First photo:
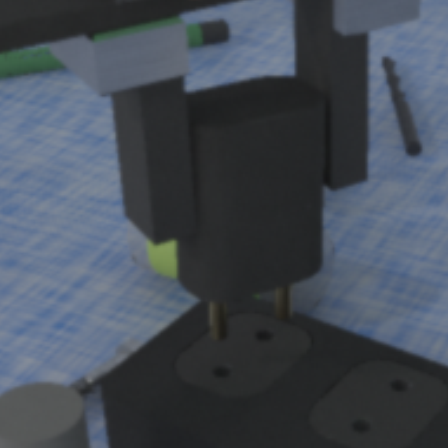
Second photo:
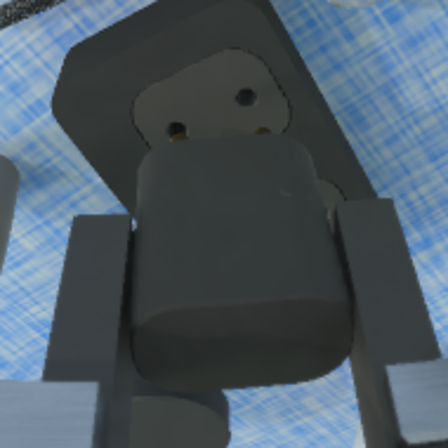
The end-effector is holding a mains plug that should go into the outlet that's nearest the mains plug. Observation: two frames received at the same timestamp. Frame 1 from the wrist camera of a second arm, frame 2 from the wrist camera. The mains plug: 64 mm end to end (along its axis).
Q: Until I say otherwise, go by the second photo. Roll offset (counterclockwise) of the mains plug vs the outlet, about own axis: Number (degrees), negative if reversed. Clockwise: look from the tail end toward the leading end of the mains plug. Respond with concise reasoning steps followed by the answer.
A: Across its leading end, its midline runs from [171, 140] to [271, 133]
Matched to the outlet, that would run from [178, 158] to [266, 115]
So it's rolled about 26° clockwise
Answer: -26

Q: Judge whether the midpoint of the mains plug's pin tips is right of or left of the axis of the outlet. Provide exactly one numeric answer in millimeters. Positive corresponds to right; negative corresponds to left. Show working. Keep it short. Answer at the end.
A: Leading end at [221, 137], outlet at [211, 115]
Gap along the axis ≈ 8.1 mm
Pushed straight in, it lands at [220, 118]
Its miss has a component of 9.0 px right
Scale that way ≈ 4.18 px/mm
Offset = 9.0 / 4.18 = 2.2 mm
Answer: 2.2

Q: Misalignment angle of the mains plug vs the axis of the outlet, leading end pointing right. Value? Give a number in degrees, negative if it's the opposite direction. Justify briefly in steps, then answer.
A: Leading end at [221, 137]
50 mm back along its center line: [237, 290]
If it were straight, that would be at [228, 294]
The difference has a component of 9.5 px right
At about 5.66 px/mm, that's 9.5 / 5.66 = 1.7 mm
Its tail end leans asin(1.7 / 50) = 2° that way, so its leading end points left
Answer: -2
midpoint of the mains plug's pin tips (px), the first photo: [252, 326]
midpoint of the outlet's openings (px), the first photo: [244, 352]
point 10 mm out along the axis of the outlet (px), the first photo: [242, 321]
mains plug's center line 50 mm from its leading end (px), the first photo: [247, 152]
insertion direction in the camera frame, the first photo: [-0.01, 0.83, 0.56]
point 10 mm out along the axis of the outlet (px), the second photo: [212, 138]
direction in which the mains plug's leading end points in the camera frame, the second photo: [-0.06, -0.48, 0.88]
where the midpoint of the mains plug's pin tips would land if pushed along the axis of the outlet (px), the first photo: [253, 351]
